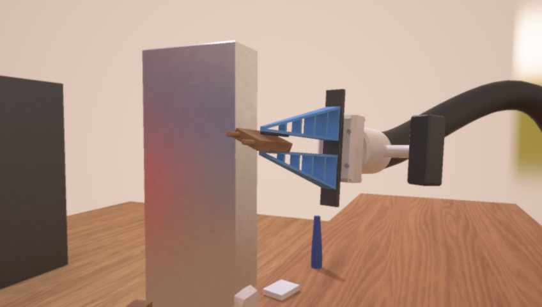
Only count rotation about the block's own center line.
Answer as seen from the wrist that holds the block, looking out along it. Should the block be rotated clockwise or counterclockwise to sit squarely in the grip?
Clockwise
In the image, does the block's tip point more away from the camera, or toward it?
Toward
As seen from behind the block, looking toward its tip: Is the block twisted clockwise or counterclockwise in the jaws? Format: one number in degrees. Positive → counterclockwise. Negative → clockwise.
20
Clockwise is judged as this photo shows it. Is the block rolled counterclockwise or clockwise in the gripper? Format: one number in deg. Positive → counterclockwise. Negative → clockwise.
-20
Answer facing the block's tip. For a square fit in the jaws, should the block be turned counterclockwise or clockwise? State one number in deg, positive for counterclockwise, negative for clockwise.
20
